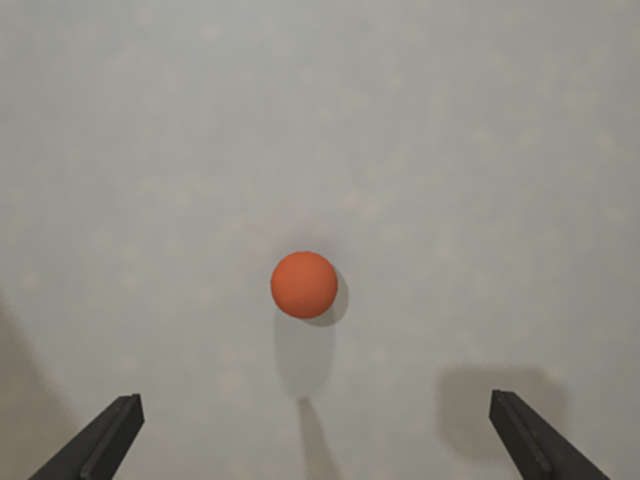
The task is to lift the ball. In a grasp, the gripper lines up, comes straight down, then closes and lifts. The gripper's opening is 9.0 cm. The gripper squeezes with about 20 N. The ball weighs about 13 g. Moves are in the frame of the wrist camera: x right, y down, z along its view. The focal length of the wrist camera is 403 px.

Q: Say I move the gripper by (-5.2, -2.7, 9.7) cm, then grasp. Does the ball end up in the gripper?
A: No.

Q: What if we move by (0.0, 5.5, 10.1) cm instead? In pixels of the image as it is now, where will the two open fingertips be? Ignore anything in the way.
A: (230, 433) and (406, 431)

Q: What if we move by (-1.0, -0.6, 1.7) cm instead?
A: (136, 362) and (433, 359)

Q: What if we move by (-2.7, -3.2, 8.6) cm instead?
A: (166, 263) and (356, 261)

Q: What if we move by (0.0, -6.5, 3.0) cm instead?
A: (182, 176) and (452, 173)

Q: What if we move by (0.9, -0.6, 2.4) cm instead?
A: (205, 357) and (486, 354)

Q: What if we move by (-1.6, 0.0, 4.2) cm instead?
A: (149, 359) and (396, 356)
